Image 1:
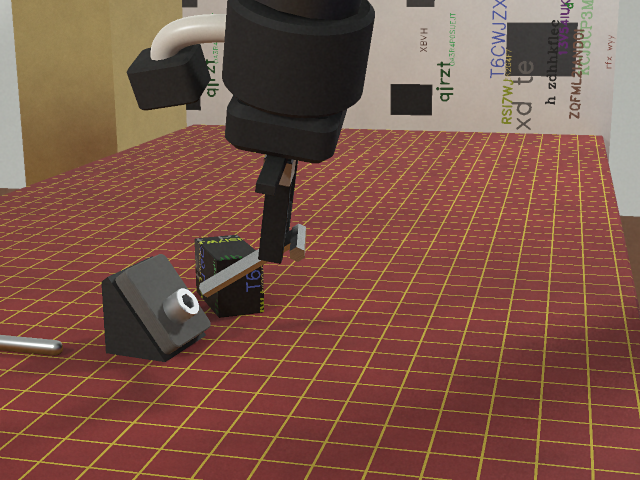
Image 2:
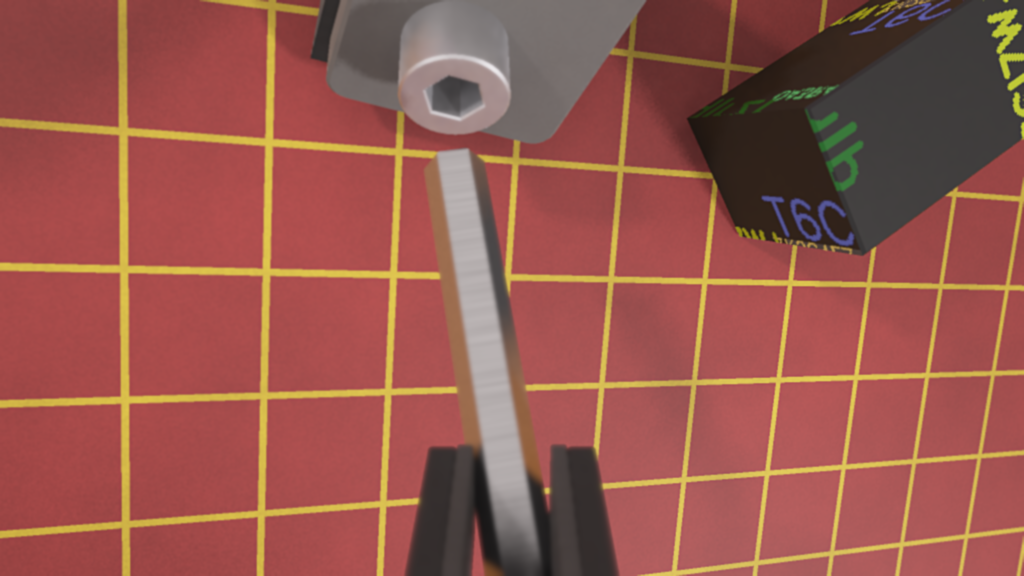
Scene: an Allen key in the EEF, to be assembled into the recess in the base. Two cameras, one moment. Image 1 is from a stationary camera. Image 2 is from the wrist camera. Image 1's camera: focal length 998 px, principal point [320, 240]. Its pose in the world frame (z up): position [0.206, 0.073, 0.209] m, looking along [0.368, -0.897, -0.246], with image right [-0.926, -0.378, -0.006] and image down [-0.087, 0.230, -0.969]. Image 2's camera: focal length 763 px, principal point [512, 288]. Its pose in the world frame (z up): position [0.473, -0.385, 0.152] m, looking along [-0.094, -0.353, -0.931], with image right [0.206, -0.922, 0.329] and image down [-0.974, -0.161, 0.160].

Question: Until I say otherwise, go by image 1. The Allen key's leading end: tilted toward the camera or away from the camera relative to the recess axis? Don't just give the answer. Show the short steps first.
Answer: If it were straight, the Allen key would be seen about 57° from end-on
It's seen about 67° from end-on
Its back end leans 67 - 57 = 10° away from the camera, so its leading end points toward the camera
Answer: toward
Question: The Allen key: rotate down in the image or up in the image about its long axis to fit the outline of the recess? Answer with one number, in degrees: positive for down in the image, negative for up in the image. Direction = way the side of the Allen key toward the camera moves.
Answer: -23
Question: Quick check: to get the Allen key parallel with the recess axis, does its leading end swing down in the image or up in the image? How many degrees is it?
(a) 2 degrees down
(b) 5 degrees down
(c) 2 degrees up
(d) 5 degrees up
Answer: b
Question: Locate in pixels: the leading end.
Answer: [203, 290]
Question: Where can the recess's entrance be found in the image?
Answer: [188, 301]
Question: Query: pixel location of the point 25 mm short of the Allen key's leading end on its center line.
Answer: [237, 270]
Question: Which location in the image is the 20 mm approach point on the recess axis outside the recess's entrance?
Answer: [211, 284]
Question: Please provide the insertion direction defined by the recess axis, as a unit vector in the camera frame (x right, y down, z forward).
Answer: [-0.73, 0.52, 0.44]
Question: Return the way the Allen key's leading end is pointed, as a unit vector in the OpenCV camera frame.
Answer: [-0.83, 0.48, 0.27]
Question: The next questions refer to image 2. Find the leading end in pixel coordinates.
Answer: [453, 161]
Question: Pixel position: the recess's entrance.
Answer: [454, 98]
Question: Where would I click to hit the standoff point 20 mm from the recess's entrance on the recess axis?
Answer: [454, 201]
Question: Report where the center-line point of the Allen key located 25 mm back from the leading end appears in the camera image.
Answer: [479, 316]
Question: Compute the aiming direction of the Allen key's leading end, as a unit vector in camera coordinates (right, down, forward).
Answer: [-0.17, -0.92, 0.35]
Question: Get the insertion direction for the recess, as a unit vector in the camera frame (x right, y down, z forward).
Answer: [-0.03, -0.87, 0.49]
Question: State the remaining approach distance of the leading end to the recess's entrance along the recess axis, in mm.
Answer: 12.6 mm
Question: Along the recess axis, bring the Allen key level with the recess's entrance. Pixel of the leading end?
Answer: [453, 99]
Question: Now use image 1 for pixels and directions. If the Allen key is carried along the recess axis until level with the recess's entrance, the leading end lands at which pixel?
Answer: [188, 301]
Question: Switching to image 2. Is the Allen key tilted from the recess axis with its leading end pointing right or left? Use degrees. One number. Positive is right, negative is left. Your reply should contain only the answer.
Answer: -8
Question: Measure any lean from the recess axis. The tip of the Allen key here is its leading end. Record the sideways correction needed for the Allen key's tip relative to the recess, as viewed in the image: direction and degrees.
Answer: Right, 8°
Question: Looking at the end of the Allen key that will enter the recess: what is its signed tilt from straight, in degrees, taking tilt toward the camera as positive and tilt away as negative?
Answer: 8°
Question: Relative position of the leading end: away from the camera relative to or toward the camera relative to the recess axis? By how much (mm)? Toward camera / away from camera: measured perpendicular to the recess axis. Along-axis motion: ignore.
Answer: away, 0.2 mm
